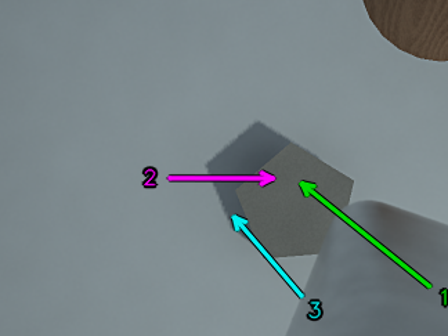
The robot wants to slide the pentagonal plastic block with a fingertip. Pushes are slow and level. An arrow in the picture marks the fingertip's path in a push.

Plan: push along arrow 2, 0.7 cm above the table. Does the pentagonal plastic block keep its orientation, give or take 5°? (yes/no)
no
